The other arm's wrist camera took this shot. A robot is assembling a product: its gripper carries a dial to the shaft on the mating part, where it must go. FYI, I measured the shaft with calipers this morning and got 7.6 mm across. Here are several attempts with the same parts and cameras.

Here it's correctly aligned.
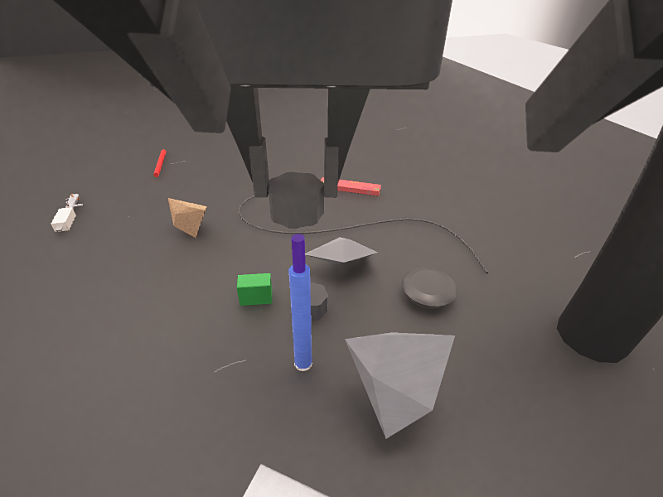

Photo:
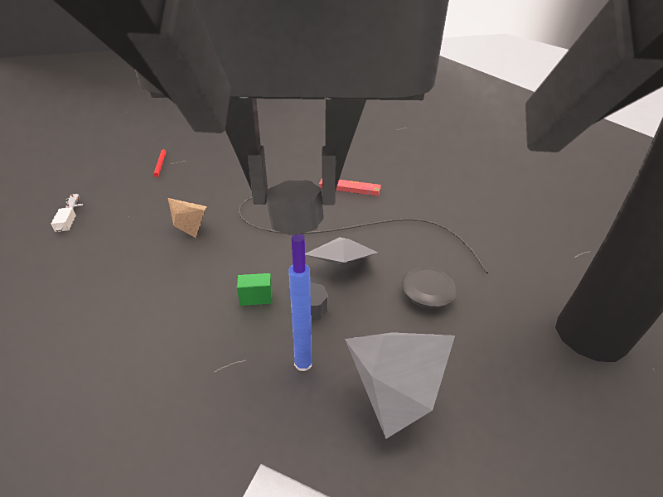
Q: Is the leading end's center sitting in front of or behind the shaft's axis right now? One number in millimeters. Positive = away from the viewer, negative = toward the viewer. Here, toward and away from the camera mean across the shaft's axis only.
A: 0.0
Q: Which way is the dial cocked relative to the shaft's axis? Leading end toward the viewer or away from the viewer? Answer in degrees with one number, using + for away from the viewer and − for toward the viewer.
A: -3
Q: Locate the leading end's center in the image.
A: [297, 220]
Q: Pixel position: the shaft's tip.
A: [297, 237]

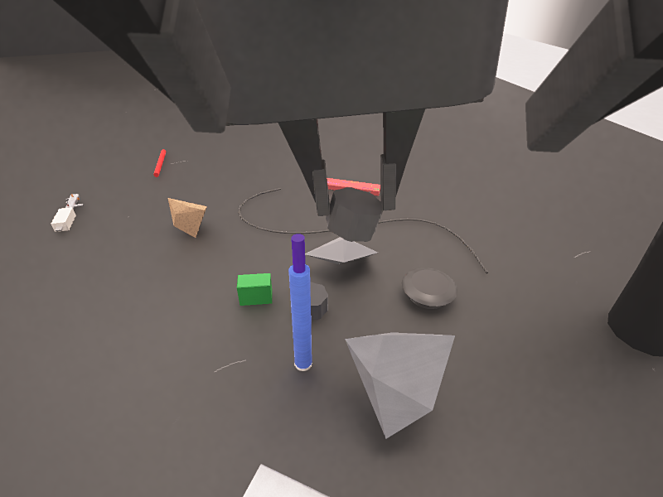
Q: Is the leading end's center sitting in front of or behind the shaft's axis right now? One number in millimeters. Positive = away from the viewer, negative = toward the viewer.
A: 3.0
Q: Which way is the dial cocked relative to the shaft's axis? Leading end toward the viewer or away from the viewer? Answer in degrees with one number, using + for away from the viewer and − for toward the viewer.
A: -2
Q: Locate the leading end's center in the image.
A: [349, 227]
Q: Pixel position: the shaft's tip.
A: [297, 237]

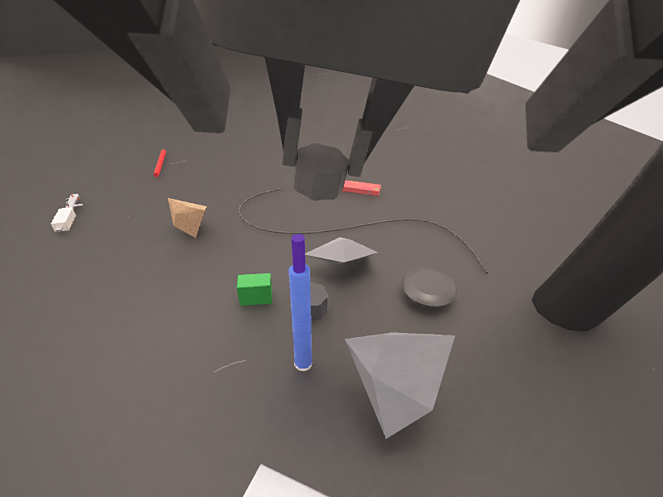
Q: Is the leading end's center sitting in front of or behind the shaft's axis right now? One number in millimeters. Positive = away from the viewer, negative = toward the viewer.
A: 17.7
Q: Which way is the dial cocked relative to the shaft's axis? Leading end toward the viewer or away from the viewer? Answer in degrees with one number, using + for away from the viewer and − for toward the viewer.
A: 8
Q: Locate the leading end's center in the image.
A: [317, 184]
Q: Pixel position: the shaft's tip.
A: [297, 237]

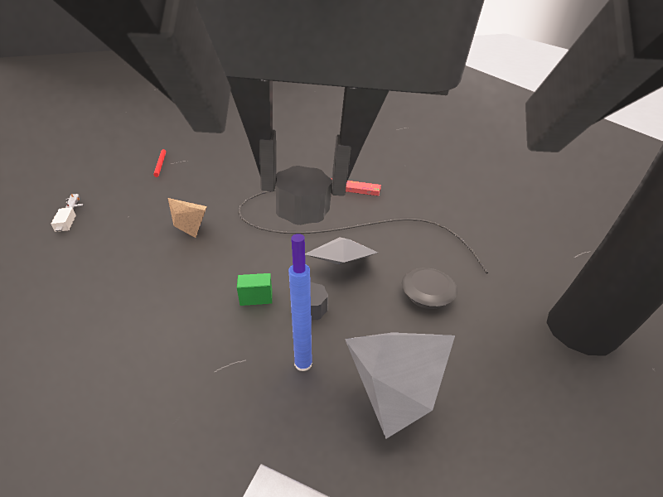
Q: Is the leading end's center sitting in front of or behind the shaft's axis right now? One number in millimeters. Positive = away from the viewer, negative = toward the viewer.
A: -0.8
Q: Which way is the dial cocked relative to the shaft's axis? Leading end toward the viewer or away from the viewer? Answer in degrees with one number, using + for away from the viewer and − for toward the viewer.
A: 3
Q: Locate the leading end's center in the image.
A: [302, 208]
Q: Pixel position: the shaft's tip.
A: [297, 237]

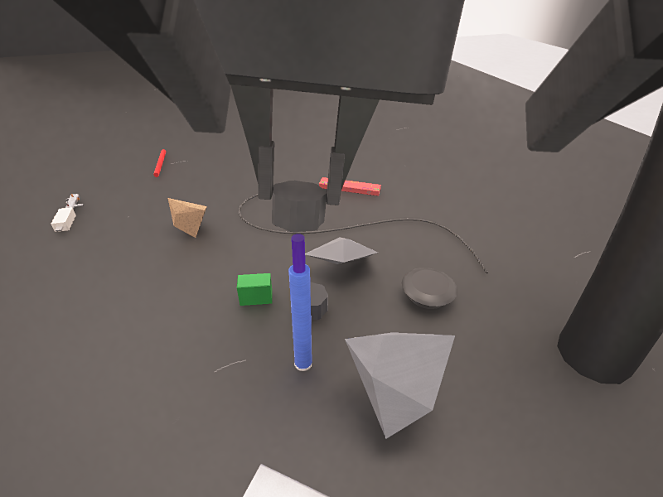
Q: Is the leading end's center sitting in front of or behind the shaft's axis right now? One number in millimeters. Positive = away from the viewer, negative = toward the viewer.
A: 0.0
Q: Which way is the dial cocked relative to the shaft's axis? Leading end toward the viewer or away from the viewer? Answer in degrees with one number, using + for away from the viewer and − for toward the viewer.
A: -8
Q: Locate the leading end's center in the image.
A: [297, 220]
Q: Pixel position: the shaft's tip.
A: [297, 237]

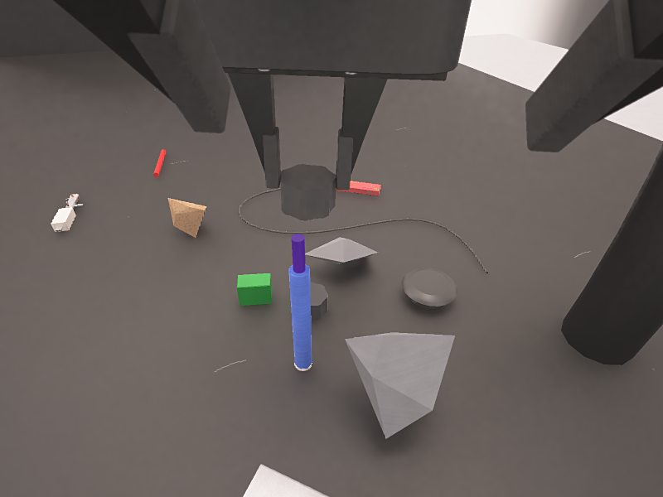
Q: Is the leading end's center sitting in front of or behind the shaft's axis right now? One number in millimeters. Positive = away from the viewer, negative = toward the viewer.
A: 0.3
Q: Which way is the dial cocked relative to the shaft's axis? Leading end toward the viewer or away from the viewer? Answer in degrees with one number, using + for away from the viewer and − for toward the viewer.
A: -1
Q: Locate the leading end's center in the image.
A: [307, 206]
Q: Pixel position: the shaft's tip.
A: [297, 237]

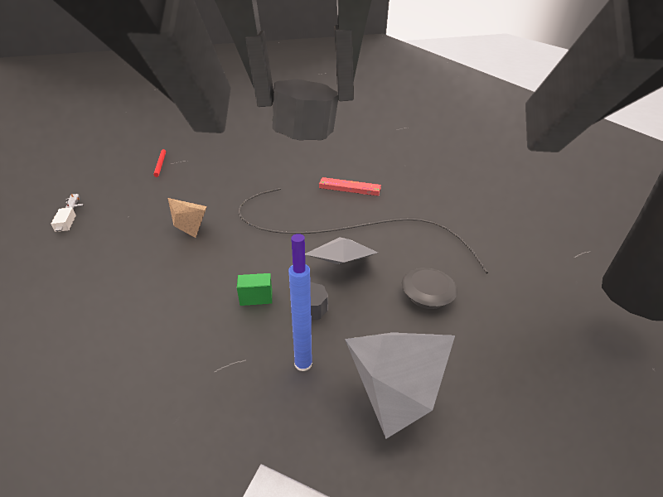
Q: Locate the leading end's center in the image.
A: [302, 128]
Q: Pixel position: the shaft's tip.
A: [297, 237]
